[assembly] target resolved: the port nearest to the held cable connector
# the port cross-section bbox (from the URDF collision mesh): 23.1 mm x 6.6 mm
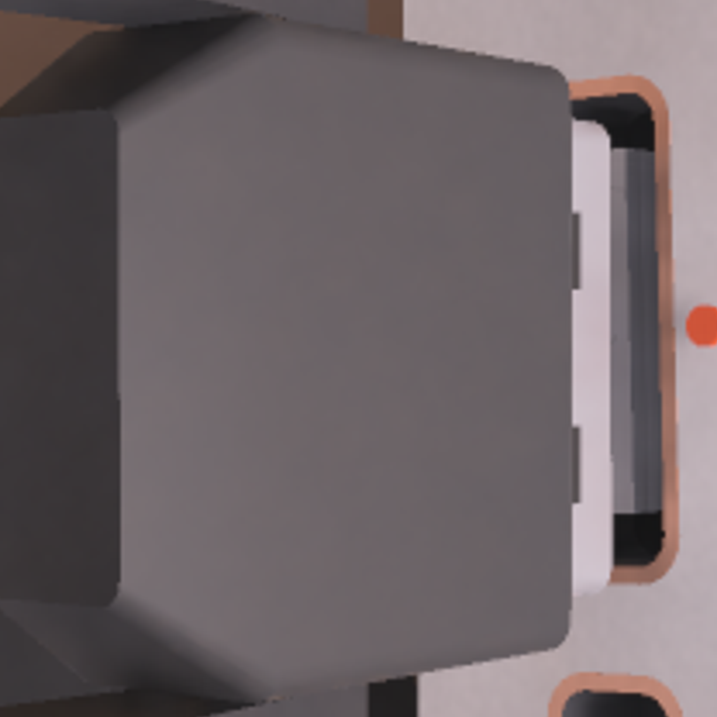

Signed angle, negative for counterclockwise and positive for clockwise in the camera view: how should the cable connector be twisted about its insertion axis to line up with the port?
-2°
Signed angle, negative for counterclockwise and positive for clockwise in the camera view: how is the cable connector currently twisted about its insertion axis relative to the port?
2°
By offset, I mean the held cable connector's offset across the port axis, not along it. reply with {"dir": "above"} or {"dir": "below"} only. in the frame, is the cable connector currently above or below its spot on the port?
{"dir": "below"}
